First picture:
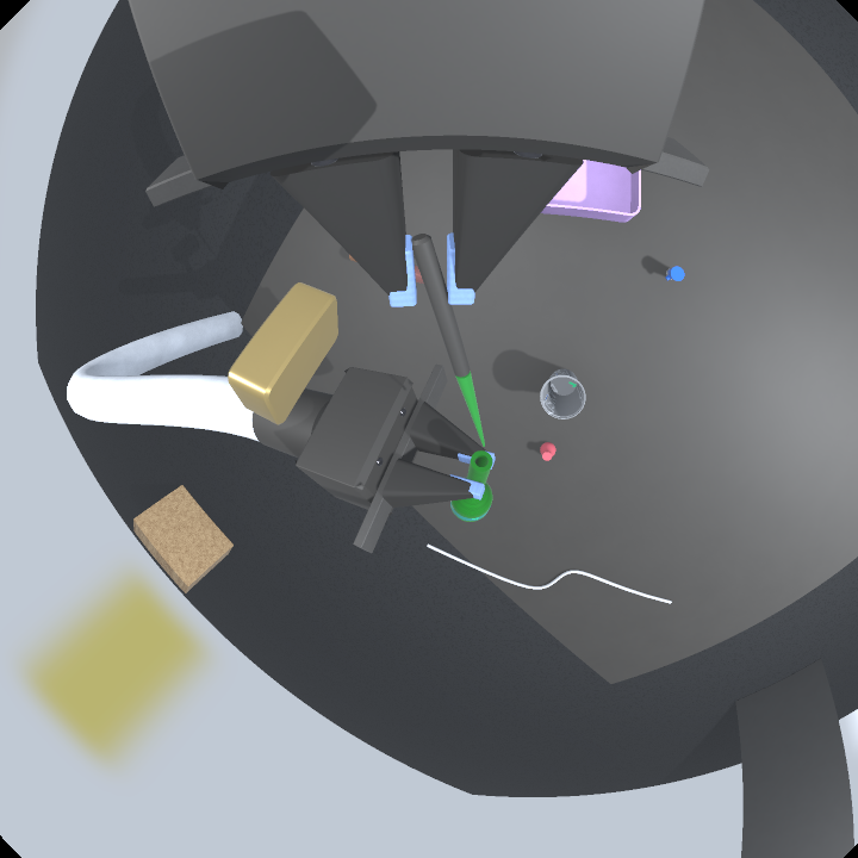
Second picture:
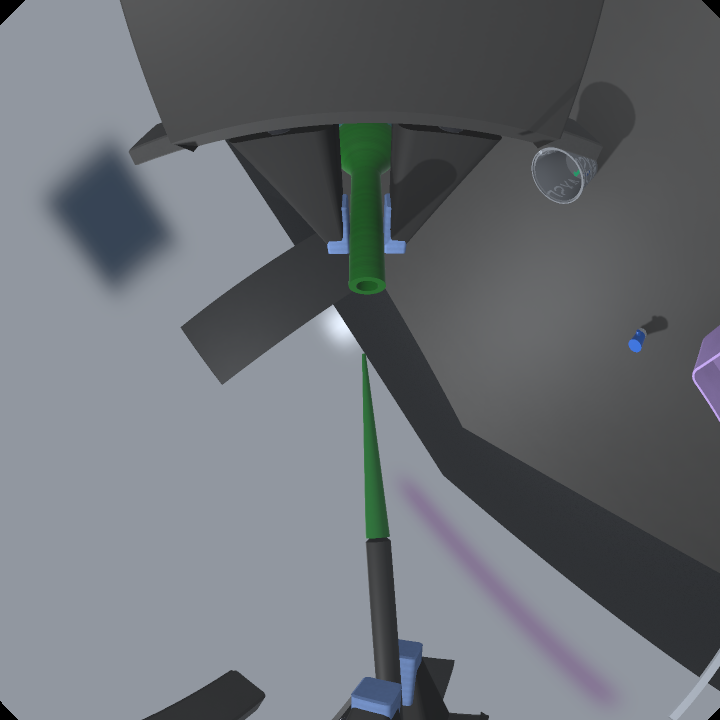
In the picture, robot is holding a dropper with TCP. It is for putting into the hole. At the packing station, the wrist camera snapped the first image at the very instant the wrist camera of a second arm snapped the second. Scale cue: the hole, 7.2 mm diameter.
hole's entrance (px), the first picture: (481, 461)
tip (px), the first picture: (484, 445)
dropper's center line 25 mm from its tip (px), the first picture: (475, 414)
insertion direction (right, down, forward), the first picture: [0.03, 0.42, 0.91]
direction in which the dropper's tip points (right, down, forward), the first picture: [0.26, 0.55, 0.79]
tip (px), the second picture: (363, 354)
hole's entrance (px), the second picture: (367, 286)
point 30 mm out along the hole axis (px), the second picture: (368, 378)
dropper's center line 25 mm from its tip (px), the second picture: (370, 436)
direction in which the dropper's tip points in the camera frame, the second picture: [-0.06, -0.86, 0.50]
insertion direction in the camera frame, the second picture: [0.00, -0.97, 0.24]
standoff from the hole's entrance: 23.0 mm
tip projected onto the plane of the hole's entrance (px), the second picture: (363, 285)
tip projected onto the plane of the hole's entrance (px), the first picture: (479, 462)
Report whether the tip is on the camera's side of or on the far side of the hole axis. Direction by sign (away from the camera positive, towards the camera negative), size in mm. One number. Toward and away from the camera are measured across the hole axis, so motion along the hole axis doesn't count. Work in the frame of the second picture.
-0.7
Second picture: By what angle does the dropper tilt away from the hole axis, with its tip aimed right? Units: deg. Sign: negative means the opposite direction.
-4
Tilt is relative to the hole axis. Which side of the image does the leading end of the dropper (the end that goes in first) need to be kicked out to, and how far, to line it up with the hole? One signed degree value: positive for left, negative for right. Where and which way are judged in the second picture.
-4°
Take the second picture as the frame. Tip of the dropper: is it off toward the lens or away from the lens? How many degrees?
Away from the lens, 16°
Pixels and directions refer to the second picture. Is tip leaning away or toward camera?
away
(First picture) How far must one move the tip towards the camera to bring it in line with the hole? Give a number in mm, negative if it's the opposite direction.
-1.1
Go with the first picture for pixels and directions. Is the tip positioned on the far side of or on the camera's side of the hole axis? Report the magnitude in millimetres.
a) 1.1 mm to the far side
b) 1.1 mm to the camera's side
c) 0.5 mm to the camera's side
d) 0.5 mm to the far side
b
